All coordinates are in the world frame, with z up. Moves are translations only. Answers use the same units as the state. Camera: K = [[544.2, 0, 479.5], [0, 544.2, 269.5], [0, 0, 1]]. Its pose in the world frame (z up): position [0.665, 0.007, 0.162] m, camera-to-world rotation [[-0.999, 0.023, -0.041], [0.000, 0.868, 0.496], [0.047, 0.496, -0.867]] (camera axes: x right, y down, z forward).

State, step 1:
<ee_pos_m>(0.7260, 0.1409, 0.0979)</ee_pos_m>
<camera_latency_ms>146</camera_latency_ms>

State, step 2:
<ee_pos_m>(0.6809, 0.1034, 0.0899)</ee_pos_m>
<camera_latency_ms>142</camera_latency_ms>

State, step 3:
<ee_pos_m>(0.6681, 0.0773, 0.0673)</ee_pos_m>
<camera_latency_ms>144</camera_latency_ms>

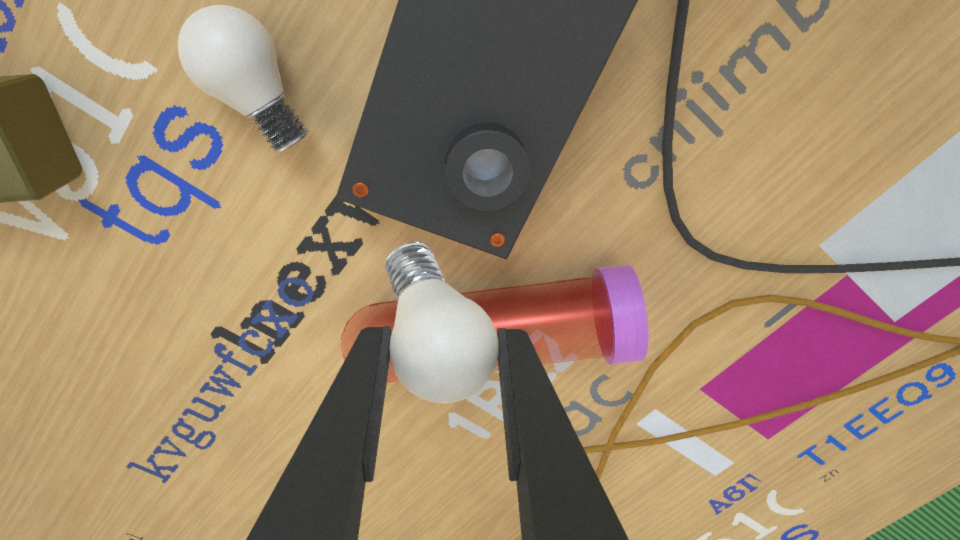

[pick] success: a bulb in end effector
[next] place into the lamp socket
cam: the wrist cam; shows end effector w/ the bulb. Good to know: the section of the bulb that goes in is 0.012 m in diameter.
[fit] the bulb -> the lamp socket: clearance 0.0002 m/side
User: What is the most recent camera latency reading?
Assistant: 144 ms
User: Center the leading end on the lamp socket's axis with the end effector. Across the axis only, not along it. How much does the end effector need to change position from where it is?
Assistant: (-0.0197, -0.0155, 0.0000)
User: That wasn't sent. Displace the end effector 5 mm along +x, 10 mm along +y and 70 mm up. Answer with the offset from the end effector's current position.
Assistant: (0.0050, 0.0100, 0.0700)
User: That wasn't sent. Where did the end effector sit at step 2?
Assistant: (0.6809, 0.1034, 0.0899)
